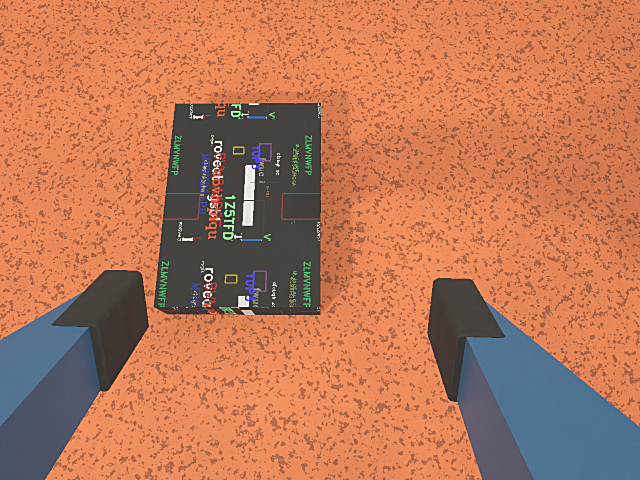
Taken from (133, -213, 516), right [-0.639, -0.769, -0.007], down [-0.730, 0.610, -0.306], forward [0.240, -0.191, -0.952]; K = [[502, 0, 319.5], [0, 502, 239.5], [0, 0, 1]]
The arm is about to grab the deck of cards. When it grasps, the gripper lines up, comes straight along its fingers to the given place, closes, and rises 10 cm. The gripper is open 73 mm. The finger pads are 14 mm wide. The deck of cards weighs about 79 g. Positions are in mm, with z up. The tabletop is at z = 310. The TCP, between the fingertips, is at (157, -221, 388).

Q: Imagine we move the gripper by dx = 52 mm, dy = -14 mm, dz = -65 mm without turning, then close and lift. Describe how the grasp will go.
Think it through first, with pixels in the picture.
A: Open fingertips: (158, 214) and (335, 219)
Their height above the table: 12 mm
Way in: clear.
The fingers overlap it by 13 mm from their tips.
Width at the pads: 62 mm
Once gripped, the pads press on it head-on.
Weight: about 79 g
Center of mass: (245, 206)
The pads can hold that.
Answer: It's held firmly, and lifts cleanly.

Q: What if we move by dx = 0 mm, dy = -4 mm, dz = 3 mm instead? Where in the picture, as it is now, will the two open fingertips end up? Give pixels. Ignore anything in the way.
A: (156, 288) and (443, 295)
